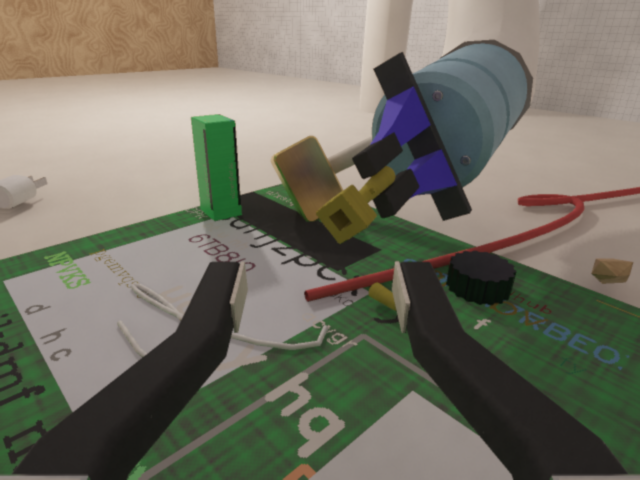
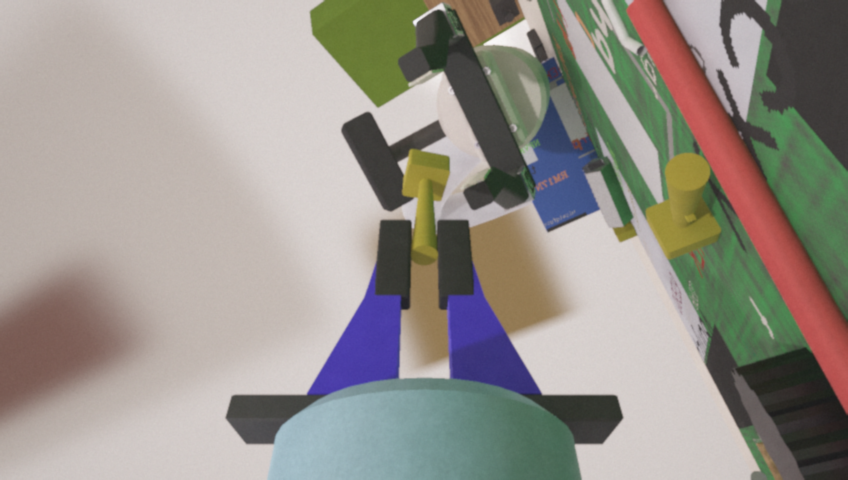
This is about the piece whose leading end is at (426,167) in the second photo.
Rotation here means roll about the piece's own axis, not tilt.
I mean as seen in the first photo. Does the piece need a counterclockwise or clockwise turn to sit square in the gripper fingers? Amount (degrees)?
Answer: 12 degrees clockwise
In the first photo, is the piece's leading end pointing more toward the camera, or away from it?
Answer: Toward
